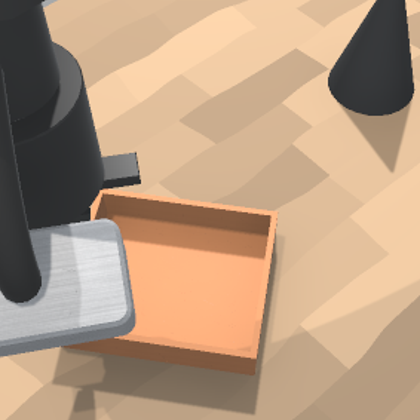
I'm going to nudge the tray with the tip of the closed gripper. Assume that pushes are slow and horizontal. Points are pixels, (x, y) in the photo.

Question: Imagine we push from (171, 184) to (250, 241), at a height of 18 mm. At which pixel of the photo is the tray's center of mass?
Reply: (173, 281)

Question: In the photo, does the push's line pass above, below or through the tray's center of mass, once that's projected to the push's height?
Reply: Above it

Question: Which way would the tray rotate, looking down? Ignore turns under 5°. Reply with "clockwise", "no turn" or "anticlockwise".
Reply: clockwise
